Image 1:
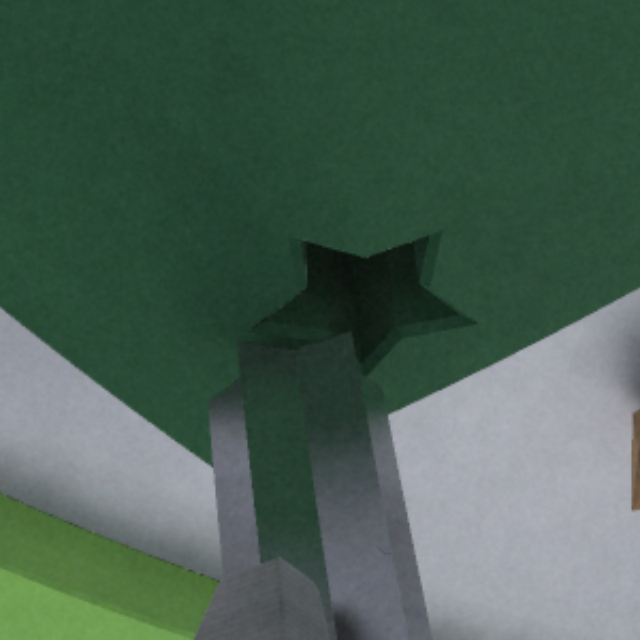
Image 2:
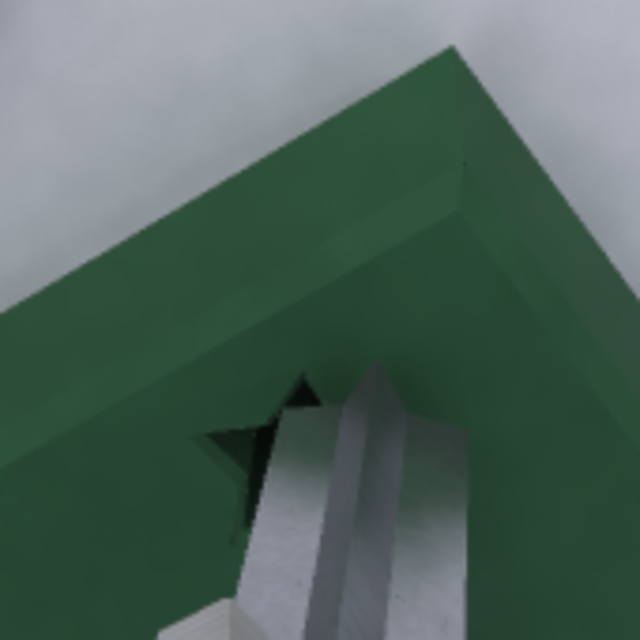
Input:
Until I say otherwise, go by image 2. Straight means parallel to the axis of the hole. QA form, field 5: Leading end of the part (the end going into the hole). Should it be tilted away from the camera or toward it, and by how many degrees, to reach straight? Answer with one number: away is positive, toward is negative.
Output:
-6.4°

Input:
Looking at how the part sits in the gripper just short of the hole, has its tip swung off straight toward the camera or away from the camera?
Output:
Its tip has swung 6.4° away from the camera.

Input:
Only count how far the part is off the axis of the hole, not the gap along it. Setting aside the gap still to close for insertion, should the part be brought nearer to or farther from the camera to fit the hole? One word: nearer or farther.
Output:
farther

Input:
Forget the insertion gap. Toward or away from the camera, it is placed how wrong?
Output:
Too much toward the camera

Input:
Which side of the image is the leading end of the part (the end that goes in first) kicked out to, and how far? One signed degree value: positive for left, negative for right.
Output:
-4.9°

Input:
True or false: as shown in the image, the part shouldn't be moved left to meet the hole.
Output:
False

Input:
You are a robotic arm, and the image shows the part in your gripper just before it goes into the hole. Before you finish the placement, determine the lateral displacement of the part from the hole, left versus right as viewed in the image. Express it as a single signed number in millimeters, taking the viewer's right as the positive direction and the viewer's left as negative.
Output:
+5.1 mm
